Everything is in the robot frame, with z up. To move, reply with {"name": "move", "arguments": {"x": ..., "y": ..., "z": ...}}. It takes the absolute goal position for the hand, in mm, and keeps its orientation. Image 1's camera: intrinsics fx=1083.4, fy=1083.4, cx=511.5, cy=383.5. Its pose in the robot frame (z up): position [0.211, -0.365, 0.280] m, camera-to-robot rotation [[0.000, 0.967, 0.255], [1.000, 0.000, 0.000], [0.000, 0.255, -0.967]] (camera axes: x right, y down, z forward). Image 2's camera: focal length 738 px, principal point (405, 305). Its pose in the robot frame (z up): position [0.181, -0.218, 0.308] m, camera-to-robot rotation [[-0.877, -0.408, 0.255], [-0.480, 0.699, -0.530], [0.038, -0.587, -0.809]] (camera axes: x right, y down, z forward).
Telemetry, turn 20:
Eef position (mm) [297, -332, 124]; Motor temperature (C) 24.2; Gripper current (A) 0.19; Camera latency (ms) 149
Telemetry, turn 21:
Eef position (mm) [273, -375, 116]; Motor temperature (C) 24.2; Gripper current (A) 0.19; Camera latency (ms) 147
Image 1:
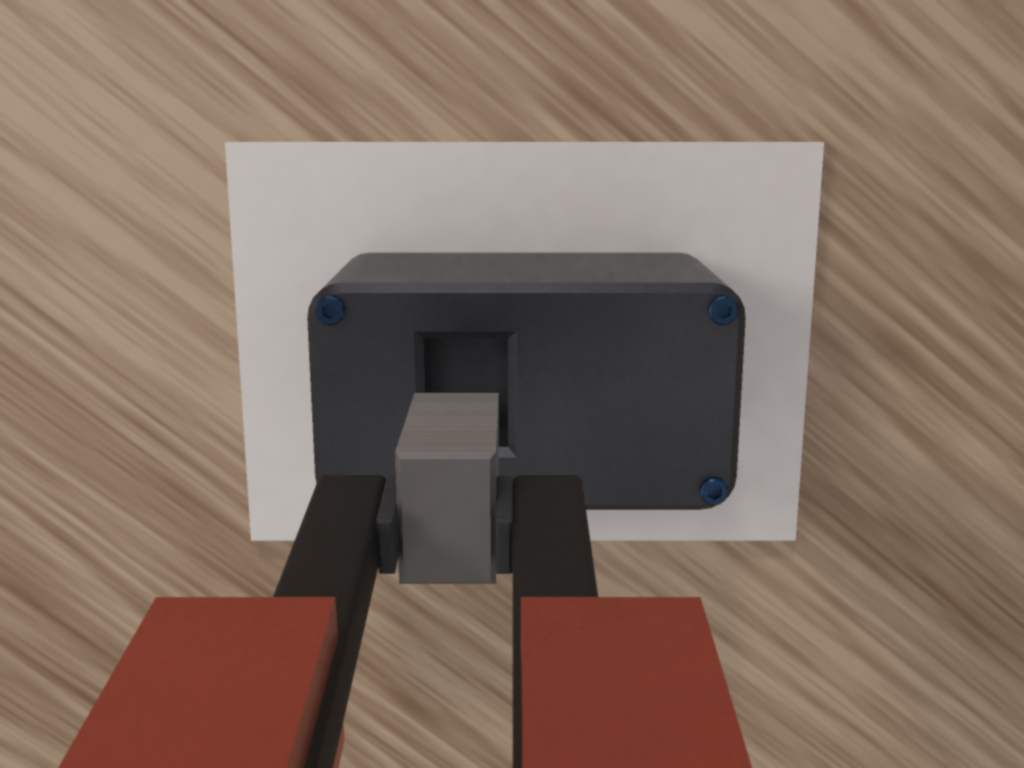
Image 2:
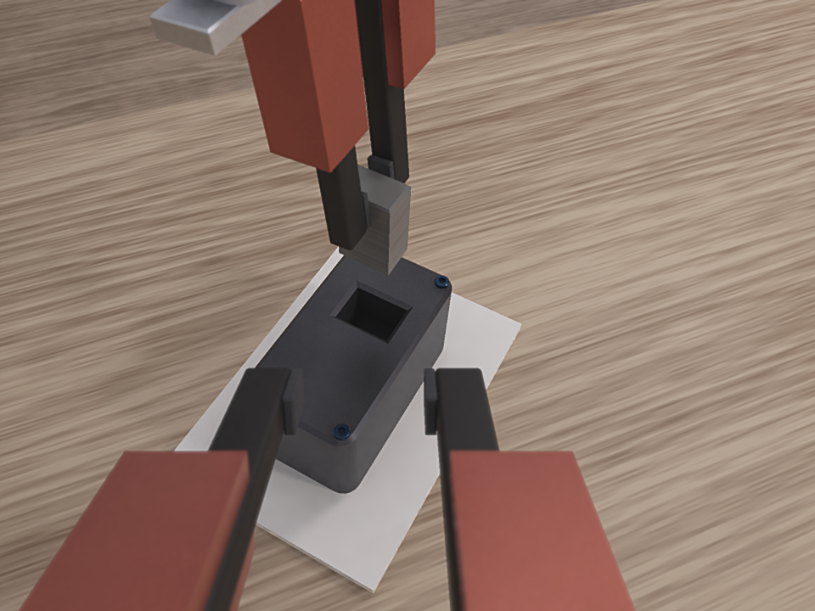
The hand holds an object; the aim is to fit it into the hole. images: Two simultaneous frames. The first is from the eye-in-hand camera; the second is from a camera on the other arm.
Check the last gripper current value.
0.19 A
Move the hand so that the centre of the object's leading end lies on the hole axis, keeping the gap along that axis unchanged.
{"name": "move", "arguments": {"x": 274, "y": -375, "z": 116}}
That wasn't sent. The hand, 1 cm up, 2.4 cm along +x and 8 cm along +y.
{"name": "move", "arguments": {"x": 297, "y": -295, "z": 126}}
